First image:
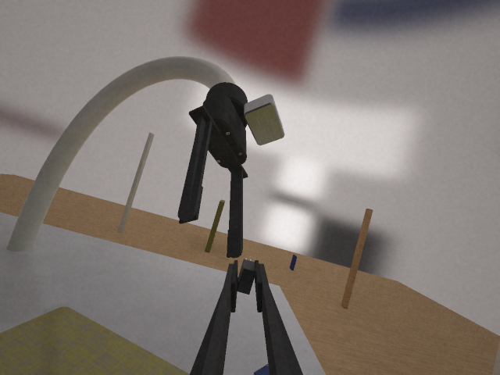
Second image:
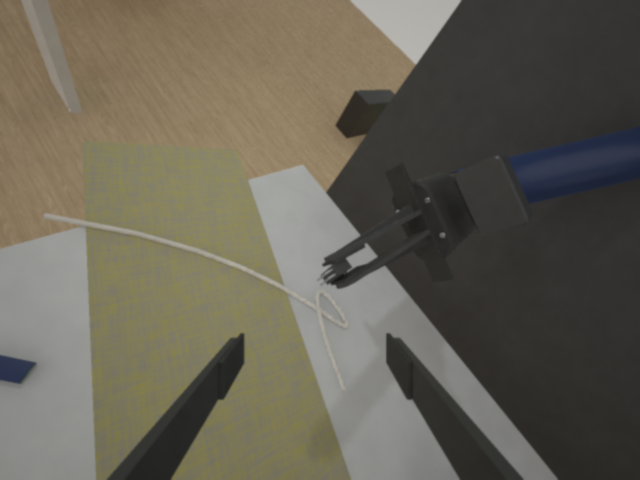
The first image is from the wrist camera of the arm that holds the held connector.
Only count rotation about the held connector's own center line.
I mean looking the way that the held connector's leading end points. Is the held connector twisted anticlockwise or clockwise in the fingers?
clockwise
